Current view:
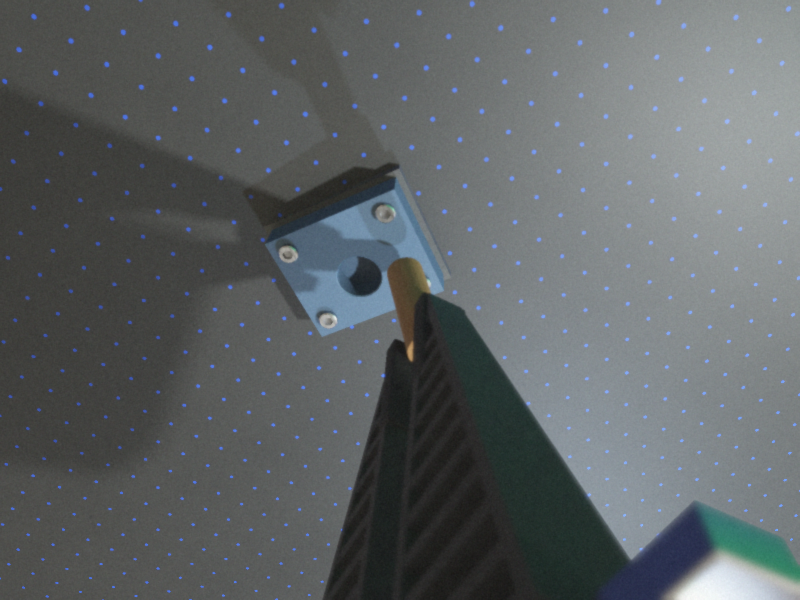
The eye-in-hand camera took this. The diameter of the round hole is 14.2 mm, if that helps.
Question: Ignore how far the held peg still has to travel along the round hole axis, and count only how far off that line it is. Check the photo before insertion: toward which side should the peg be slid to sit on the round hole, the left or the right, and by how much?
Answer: The left, 13.8 mm

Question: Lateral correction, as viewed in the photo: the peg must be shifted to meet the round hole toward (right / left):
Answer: Left

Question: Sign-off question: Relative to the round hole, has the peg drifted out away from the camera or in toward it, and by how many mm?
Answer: In toward the camera, 8.5 mm

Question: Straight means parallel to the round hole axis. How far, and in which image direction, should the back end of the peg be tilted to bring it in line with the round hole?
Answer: 12° to the left

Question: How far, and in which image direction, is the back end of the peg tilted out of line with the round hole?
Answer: 12° to the right

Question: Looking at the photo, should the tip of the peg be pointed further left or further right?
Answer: It should be pointed further right.

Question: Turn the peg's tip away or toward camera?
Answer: away
